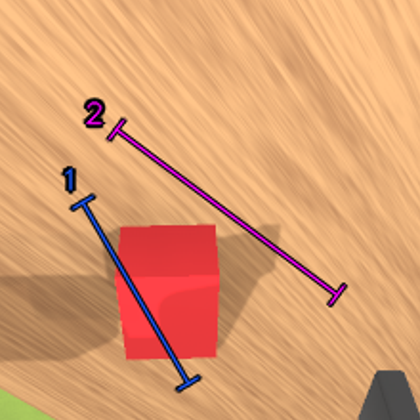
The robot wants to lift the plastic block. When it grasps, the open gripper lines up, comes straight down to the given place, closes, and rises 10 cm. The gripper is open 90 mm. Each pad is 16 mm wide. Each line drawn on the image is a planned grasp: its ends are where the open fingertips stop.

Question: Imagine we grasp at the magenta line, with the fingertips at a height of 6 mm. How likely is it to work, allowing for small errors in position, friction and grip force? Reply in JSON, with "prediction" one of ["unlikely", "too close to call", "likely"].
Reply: {"prediction": "unlikely"}
